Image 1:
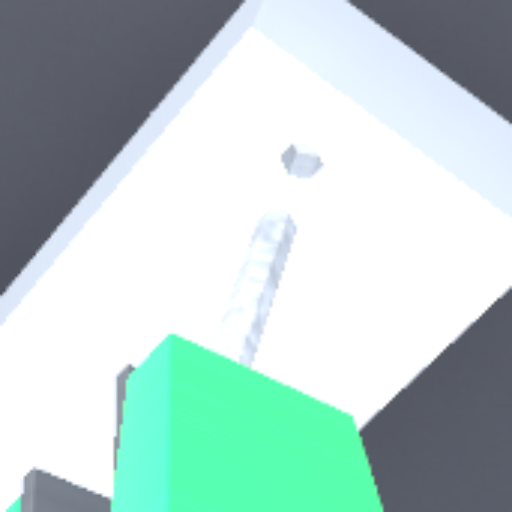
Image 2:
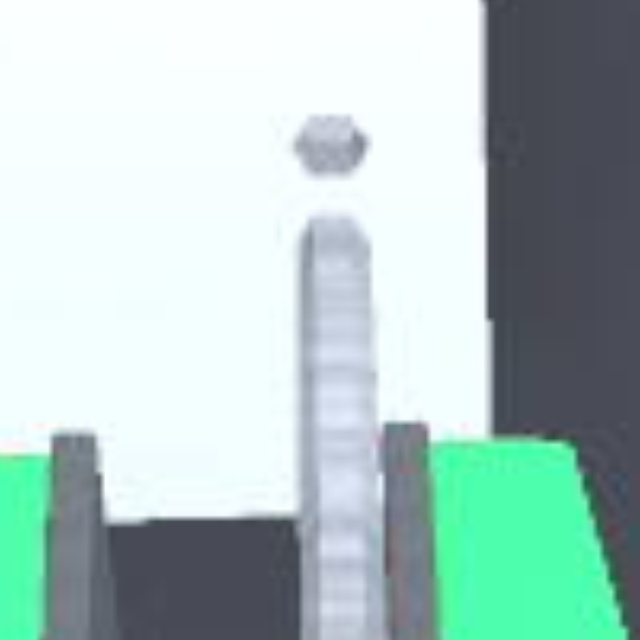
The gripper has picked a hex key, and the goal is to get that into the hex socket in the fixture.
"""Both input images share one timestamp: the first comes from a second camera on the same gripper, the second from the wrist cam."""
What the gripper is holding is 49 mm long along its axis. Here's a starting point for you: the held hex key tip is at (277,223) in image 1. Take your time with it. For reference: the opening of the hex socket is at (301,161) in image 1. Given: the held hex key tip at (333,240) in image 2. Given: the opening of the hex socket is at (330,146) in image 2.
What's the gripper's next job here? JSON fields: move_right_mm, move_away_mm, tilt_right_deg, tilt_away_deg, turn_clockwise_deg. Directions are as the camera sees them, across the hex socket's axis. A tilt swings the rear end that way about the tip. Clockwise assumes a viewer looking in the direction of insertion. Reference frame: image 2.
{"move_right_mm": 0.0, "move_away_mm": 0.1, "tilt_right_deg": 0, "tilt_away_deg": 0, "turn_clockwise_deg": 0}
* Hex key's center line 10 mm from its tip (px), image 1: (250,301)
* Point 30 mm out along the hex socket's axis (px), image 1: (219,396)
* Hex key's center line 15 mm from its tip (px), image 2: (338,423)
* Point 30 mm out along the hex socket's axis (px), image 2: (340,508)
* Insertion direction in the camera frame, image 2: [0.02, -0.42, 0.91]
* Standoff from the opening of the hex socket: 9 mm
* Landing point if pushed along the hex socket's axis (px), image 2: (330,143)
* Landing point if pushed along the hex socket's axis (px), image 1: (300,159)
